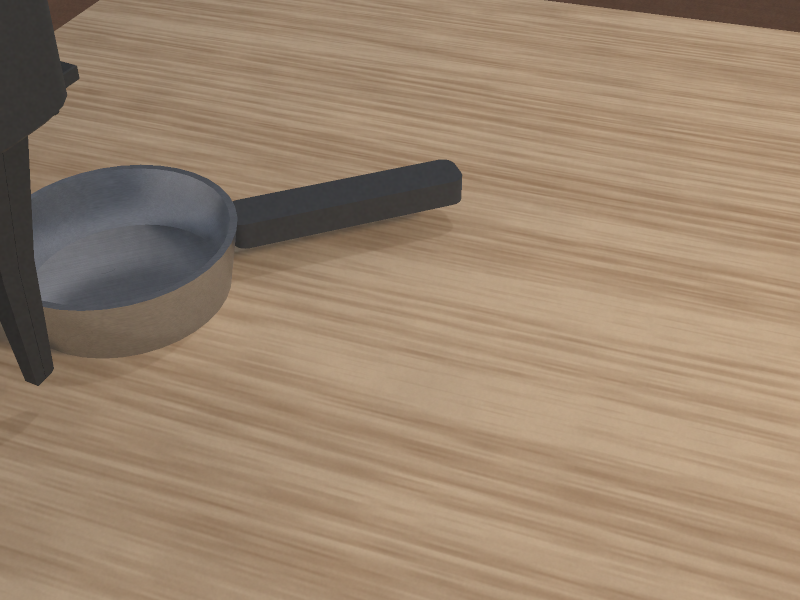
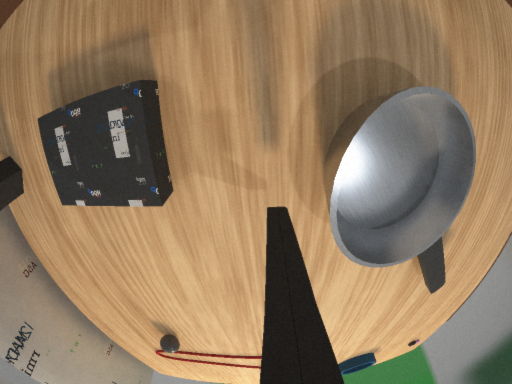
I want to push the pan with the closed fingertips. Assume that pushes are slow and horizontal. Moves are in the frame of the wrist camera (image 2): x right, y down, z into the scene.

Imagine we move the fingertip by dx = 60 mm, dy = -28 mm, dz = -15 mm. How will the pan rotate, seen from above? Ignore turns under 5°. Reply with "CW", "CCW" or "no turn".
CW

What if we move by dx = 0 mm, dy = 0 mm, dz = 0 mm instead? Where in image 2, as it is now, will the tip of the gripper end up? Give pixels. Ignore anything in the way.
[276, 210]
